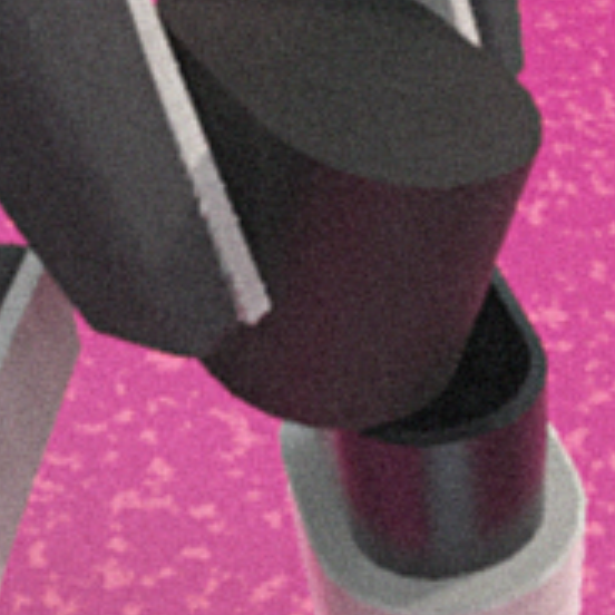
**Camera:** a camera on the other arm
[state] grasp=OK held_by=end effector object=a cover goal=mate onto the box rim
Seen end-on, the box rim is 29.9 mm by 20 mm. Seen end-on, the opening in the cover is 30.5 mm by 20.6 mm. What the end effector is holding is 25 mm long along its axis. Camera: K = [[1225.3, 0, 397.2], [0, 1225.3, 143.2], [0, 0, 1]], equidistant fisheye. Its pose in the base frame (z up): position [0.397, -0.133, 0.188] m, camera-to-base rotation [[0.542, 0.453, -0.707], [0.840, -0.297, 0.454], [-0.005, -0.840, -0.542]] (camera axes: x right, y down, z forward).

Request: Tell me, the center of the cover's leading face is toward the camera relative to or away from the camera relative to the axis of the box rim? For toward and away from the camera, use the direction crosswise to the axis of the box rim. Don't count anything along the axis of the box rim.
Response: Away

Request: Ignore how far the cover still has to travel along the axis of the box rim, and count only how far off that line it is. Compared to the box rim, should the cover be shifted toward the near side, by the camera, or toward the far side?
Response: Toward the near side, 1.5 mm.

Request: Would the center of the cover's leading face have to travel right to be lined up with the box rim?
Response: Yes

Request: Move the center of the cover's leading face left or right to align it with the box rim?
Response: Right

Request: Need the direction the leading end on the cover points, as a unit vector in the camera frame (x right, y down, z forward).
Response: [-0.25, 0.81, 0.54]

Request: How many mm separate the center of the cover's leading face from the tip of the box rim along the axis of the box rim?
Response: 5.0 mm

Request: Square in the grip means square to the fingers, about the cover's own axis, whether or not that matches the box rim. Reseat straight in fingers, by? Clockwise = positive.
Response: -16°

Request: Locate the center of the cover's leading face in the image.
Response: (284, 289)

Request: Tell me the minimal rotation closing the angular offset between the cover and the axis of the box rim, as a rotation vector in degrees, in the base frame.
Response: [16, -10, 0]

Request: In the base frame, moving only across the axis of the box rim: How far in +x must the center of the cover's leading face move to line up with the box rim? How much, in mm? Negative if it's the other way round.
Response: +6.3

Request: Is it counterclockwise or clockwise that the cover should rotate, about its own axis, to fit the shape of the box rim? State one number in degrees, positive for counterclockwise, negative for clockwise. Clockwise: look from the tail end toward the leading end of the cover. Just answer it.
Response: -22

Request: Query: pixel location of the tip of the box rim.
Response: (414, 325)

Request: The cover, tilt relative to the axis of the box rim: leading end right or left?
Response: Left

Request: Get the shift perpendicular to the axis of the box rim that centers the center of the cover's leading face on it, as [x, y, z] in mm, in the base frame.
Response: [6.3, 9.4, 0.8]

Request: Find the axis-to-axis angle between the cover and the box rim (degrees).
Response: 18
